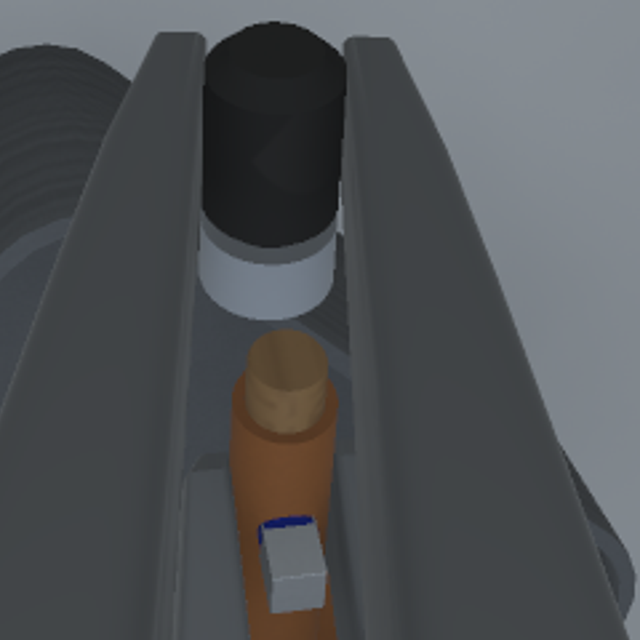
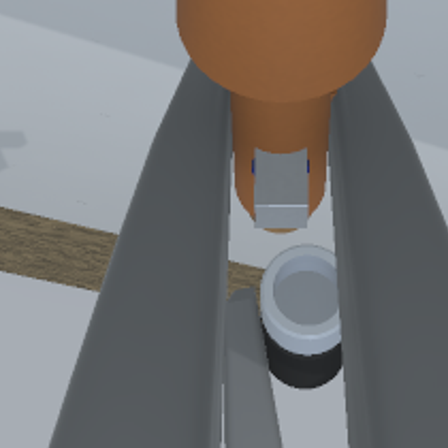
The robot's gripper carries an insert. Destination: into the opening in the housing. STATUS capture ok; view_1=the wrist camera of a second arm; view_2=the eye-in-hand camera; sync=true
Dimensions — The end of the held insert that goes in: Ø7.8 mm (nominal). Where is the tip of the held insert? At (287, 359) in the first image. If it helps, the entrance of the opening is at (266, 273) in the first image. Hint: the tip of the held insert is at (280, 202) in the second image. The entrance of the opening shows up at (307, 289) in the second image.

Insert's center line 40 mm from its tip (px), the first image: (270, 620)
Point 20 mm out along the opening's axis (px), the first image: (258, 435)
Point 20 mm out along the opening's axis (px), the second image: (312, 229)
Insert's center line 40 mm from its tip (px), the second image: (281, 16)
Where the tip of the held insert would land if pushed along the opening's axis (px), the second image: (279, 251)
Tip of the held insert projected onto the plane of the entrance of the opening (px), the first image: (295, 232)
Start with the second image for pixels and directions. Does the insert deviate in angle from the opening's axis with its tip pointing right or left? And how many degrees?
0°
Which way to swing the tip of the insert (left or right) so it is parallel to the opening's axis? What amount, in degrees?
0°
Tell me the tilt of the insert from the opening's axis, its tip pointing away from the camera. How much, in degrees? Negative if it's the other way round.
-2
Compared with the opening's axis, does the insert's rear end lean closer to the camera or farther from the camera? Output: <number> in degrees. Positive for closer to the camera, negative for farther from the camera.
-2
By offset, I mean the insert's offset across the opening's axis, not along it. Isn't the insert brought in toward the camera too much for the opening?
No
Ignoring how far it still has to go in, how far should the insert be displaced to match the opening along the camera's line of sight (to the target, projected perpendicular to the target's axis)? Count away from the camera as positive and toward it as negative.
-5 mm
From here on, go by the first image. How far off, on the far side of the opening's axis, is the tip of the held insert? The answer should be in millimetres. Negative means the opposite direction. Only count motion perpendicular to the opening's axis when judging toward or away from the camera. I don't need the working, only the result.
5
